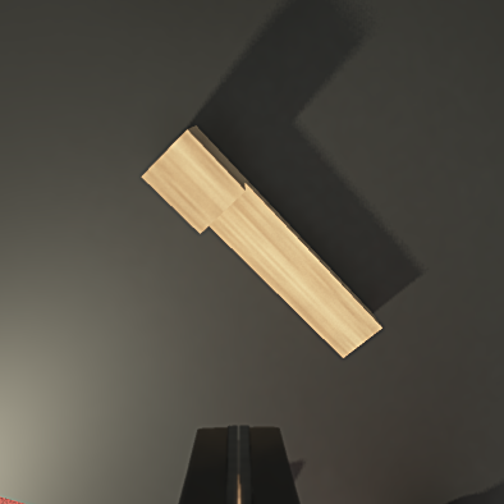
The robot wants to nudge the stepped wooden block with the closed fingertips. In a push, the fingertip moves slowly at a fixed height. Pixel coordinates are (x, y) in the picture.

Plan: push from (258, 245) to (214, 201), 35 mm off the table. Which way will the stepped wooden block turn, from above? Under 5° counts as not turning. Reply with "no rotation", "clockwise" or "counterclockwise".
no rotation
